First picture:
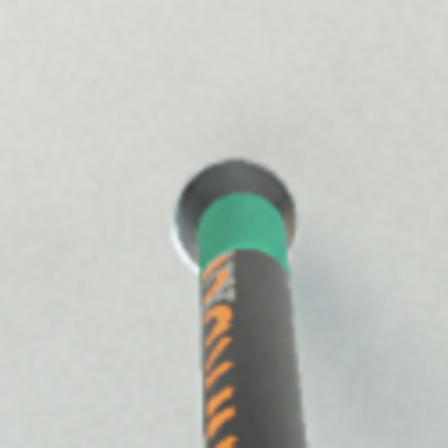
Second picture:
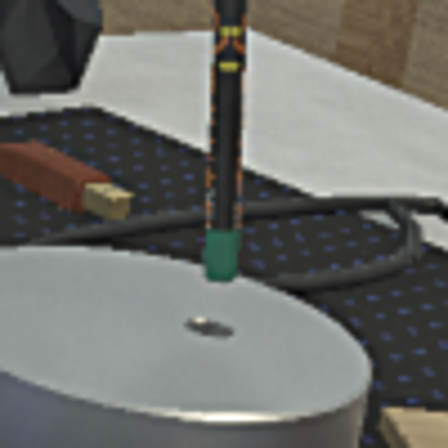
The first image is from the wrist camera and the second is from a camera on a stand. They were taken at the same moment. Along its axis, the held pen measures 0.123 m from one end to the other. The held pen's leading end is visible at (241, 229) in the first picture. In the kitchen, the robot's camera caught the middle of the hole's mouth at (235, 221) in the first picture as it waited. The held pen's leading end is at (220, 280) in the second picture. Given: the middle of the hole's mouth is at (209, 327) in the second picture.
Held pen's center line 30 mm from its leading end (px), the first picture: (251, 390)
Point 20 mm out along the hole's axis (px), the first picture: (230, 278)
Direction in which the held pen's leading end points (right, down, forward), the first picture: [-0.05, -0.54, 0.84]
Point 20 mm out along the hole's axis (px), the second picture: (224, 245)
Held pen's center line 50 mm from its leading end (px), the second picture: (228, 61)
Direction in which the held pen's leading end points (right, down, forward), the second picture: [-0.02, 0.99, 0.11]
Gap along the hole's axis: 12.3 mm
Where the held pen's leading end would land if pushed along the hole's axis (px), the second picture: (211, 331)
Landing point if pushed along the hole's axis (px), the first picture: (244, 197)
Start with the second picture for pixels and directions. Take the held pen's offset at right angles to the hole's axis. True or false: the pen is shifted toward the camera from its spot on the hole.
True
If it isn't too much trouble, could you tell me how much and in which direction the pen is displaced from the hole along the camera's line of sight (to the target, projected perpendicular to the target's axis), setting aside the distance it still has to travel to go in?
2.3 mm toward the camera
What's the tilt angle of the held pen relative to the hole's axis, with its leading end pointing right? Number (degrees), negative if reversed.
+8
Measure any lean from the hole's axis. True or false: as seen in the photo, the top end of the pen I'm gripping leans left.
True
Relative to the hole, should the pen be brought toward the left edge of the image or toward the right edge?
It should be brought toward the left edge.
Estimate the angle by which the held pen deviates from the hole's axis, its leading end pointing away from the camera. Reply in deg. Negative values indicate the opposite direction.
-7
